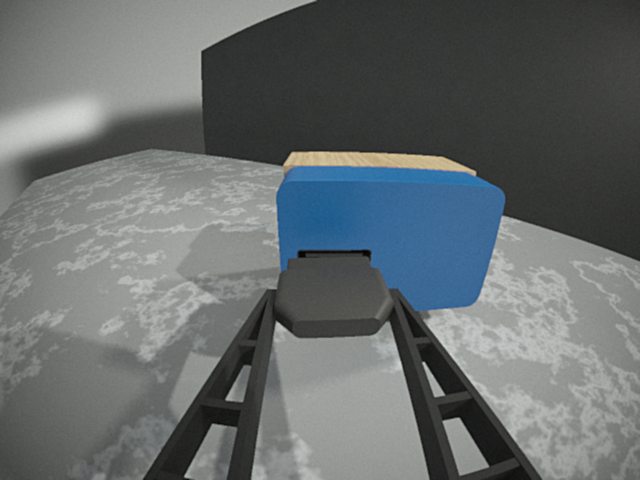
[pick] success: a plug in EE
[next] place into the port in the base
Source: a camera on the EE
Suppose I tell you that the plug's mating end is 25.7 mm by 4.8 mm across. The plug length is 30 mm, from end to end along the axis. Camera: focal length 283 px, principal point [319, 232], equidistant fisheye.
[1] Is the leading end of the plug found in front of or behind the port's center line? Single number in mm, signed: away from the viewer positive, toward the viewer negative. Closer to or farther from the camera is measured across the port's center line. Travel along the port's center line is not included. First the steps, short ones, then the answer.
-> Leading end at [328, 263], port at [334, 256]
Gap along the axis ≈ 11.1 mm
Pushed straight in, it lands at [327, 247]
Its miss has a component of 9.5 px toward the viewer
Scale that way ≈ 2.48 px/mm
Offset = 9.5 / 2.48 = 3.8 mm
Answer: -3.8
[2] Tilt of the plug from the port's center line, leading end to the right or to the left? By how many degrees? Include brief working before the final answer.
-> Leading end at [328, 263]
20 mm back along its center line: [333, 302]
If it were straight, that would be at [330, 302]
The difference has a component of 2.9 px to the right
At about 3.89 px/mm, that's 2.9 / 3.89 = 0.7 mm
Its tail end leans asin(0.7 / 20) = 2° that way, so its leading end points to the left
Answer: 2° left
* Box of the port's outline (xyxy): [297, 250, 371, 263]
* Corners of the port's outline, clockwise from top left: [297, 250], [371, 250], [369, 263], [298, 263]
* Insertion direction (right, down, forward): [0.00, -0.41, 0.91]
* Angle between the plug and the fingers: 2°
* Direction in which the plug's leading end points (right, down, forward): [-0.04, -0.41, 0.91]
